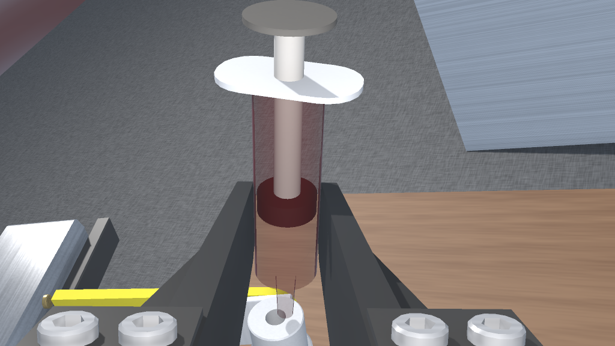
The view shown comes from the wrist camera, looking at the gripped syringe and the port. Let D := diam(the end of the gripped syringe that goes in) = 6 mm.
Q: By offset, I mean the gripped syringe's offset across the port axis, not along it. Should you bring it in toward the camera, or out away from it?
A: Out away from it
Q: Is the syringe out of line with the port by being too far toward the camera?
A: Yes
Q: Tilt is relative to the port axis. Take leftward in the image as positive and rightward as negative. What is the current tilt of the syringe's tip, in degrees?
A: 7.2°
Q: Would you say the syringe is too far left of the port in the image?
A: No
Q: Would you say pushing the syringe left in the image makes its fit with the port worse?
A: No
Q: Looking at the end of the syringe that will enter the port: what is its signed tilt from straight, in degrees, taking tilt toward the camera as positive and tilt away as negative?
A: 3.7°
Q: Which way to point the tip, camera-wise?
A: Away from the camera.
